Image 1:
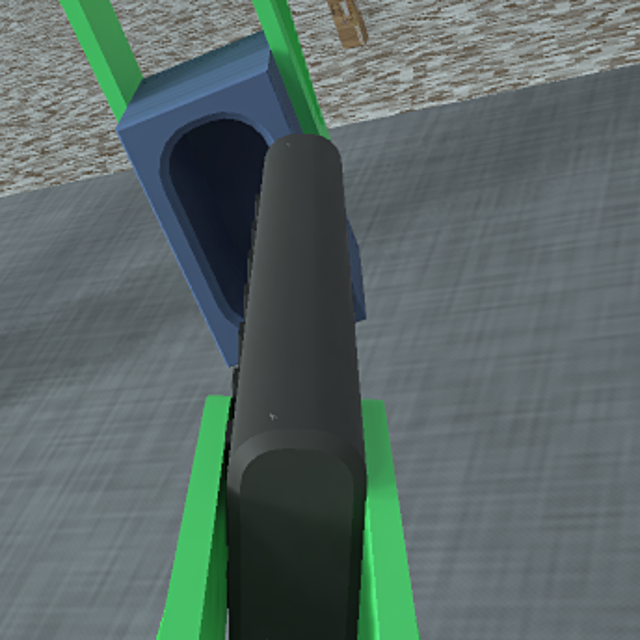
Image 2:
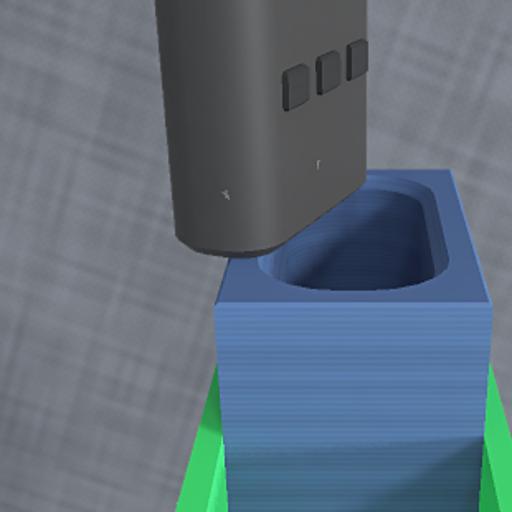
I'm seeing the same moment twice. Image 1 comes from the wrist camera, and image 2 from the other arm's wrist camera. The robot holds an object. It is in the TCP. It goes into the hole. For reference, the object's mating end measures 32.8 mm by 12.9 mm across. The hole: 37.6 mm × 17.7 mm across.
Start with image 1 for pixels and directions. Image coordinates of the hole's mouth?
(246, 229)

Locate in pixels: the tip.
(301, 227)

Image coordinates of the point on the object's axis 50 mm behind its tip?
(299, 355)

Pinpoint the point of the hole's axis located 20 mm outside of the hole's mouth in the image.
(240, 273)

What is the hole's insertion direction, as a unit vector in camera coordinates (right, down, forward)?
[0.01, -0.51, 0.86]

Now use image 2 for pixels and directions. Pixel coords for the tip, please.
(278, 214)

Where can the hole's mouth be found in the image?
(353, 224)

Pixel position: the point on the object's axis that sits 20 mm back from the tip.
(271, 40)

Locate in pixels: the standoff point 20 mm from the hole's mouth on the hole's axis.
(353, 46)

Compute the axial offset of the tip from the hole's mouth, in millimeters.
0.2 mm

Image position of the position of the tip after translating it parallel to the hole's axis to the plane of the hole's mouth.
(278, 215)

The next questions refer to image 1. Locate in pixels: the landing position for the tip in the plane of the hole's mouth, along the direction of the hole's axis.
(301, 227)

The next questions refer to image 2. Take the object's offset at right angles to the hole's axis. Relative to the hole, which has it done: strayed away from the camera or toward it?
away

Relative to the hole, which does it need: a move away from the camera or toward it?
toward

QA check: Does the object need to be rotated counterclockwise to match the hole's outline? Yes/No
Yes

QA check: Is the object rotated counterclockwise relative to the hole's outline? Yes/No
No

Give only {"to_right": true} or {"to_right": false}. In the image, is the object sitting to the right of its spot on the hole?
{"to_right": false}

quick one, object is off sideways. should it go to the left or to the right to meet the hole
to the right

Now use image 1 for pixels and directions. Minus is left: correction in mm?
-9.5 mm

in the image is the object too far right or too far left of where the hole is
too far right
